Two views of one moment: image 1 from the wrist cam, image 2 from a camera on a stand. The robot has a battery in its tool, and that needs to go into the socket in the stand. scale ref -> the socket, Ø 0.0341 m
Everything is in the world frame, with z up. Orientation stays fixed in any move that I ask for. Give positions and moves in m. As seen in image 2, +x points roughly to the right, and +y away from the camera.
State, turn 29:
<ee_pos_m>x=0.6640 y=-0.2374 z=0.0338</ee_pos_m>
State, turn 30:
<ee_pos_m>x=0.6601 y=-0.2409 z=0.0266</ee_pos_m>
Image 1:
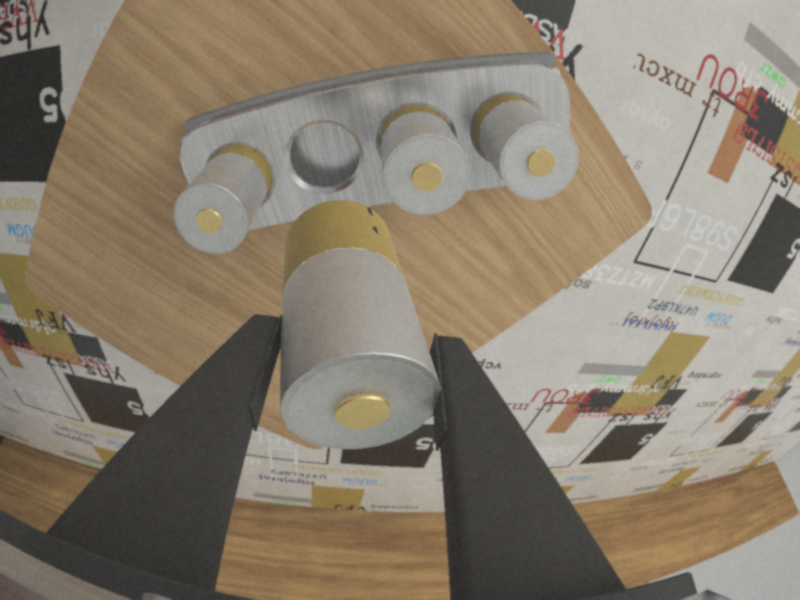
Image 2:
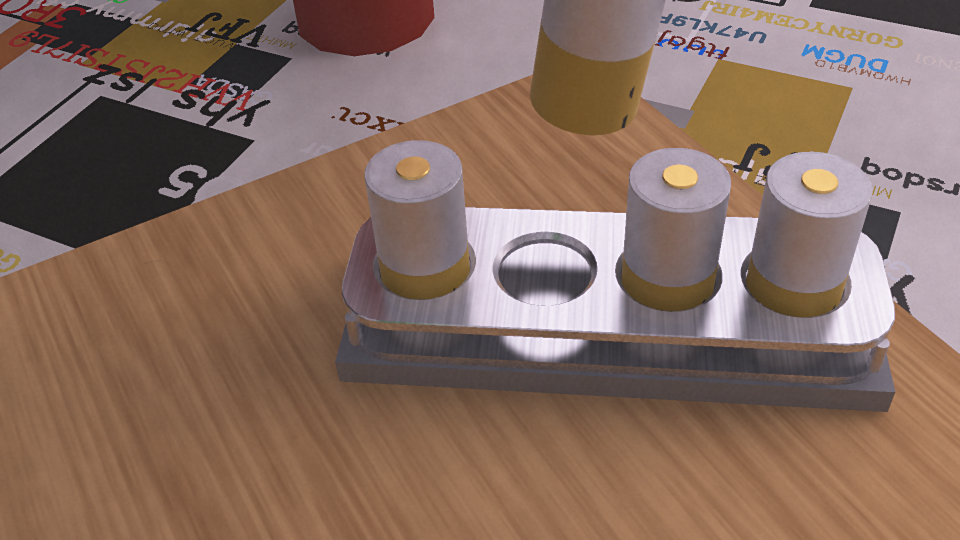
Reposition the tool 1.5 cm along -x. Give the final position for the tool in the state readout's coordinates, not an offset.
x=0.6451 y=-0.2409 z=0.0266
